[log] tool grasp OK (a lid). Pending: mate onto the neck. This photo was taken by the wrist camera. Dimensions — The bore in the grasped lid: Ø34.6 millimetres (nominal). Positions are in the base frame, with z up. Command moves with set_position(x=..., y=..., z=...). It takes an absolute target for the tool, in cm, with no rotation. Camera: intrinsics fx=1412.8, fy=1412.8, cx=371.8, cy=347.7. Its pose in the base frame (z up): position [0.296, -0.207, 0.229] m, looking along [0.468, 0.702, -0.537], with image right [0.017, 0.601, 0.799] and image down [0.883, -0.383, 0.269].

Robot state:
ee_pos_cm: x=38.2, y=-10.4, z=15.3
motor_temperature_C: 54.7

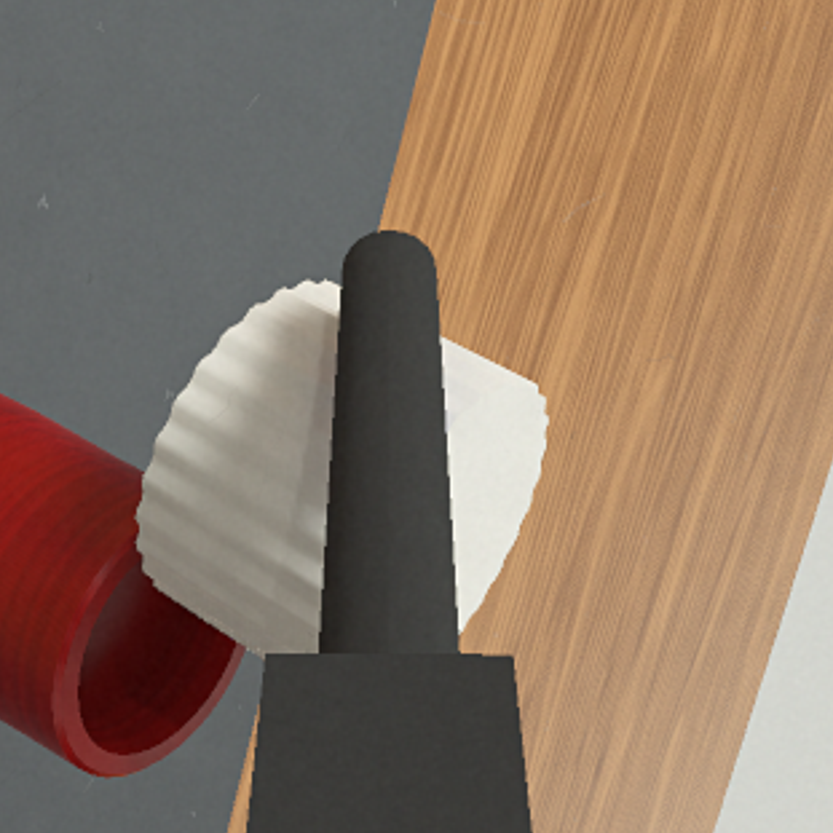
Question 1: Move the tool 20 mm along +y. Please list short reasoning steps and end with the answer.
Now at x=38.2, y=-10.4, z=15.3
Move by x=0.0, y=2.0, z=0.0
x: 38.2 + 0.0 = 38.2
y: -10.4 + 2.0 = -8.4
z: 15.3 + 0.0 = 15.3
=> set_position(x=38.2, y=-8.4, z=15.3)
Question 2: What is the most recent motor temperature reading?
54.7 C
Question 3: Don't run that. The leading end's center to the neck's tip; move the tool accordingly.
set_position(x=40.5, y=-11.6, z=14.8)
